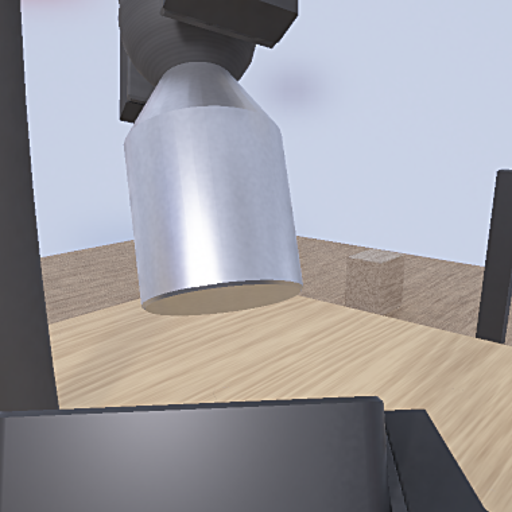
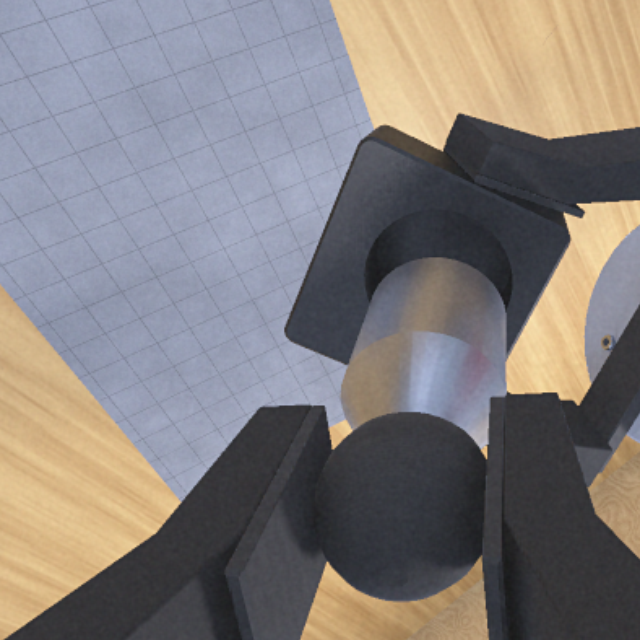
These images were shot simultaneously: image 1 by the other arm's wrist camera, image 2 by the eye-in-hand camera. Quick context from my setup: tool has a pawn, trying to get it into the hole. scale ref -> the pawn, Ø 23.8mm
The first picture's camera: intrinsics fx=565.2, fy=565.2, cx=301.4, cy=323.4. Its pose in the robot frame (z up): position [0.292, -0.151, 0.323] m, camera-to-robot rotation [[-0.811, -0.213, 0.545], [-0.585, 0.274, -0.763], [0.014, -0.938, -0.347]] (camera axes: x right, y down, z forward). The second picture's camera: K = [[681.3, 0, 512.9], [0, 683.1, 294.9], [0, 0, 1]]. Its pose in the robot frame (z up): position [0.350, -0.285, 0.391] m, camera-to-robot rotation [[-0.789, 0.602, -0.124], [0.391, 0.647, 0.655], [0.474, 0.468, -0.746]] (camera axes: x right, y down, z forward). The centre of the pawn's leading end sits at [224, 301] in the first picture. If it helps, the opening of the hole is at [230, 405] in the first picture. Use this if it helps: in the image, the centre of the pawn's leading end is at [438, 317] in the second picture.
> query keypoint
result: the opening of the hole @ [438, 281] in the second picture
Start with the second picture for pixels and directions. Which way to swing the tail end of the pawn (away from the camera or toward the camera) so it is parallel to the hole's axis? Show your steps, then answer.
If it were straight, the pawn would be seen about 24° from end-on
It's seen about 30° from end-on
Its tail end leans 30 - 24 = 6° away from the camera, so its leading end points toward the camera
=> toward
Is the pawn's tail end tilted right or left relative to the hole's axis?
right
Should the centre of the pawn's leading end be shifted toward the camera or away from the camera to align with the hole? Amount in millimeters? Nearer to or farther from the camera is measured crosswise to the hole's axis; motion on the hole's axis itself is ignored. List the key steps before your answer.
The second picture: leading end at [438, 317], hole at [438, 281]
The first picture: leading end at [224, 301], hole at [230, 405]
Let g be the gap along the axis, d the offset away from the second picture's camera, and s the offset to the right in the second picture
s ≈ 1.6 mm
In the second picture it looks 6.1 mm out along the axis: 0.36 g + 0.93 d - 0.02 s = 6.1
In the first picture it looks 15.3 mm out along the axis: 1.0 g + 0.02 s = 15.3
Solving: g = 15.3 mm, d = 0.7 mm
=> 0.7 mm toward
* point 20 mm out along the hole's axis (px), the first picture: [227, 273]
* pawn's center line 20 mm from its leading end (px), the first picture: [208, 172]
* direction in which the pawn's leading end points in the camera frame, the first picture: [0.14, 0.98, -0.11]
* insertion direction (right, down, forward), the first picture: [0.04, 0.99, -0.16]
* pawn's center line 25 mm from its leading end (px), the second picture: [423, 404]
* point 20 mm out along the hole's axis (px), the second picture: [427, 323]
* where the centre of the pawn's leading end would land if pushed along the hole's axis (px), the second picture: [445, 286]
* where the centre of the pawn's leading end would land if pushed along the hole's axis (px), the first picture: [226, 405]
